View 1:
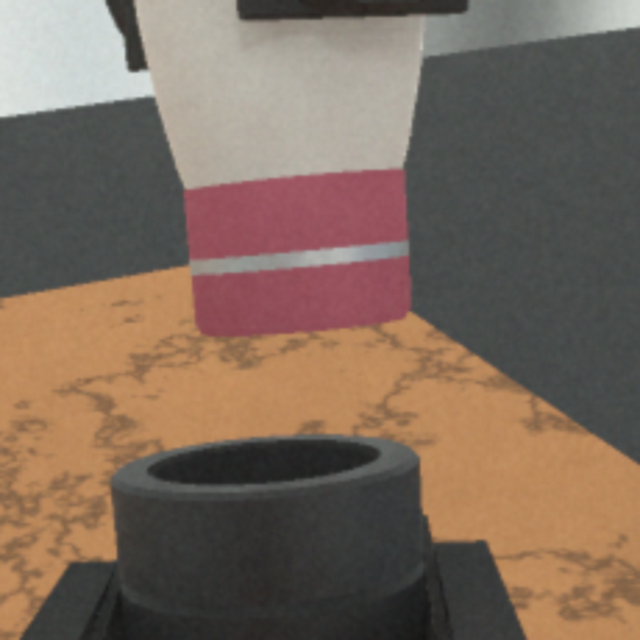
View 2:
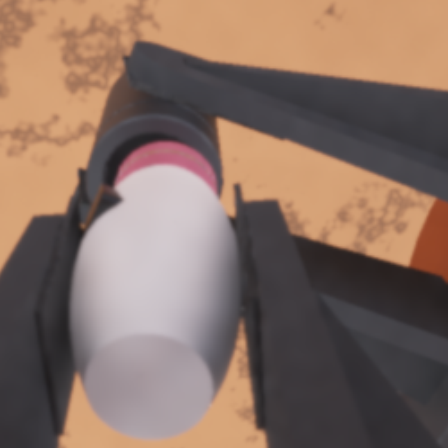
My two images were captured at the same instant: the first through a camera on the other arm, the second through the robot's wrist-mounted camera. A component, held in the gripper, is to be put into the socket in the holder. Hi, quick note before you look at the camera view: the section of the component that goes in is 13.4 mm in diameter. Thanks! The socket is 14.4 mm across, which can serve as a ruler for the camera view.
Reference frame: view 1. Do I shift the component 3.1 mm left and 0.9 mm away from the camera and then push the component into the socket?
Yes. It's already straight, so go ahead.
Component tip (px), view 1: [303, 325]
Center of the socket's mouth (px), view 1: [263, 460]
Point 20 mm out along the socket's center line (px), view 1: [239, 139]
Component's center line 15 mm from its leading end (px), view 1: [285, 72]
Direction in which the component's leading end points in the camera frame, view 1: [0.09, 0.97, 0.22]
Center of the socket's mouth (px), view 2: [153, 181]
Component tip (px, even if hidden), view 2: [165, 187]
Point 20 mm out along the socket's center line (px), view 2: [148, 243]
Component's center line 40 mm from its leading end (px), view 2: [150, 358]
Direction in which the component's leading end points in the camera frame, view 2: [0.11, -0.41, 0.91]
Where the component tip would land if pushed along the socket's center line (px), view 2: [167, 164]
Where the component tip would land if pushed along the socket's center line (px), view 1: [311, 459]
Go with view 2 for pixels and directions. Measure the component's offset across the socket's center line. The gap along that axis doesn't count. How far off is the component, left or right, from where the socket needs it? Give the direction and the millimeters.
1.7 mm right
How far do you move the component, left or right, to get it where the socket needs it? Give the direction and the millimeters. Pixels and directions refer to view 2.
1.7 mm left
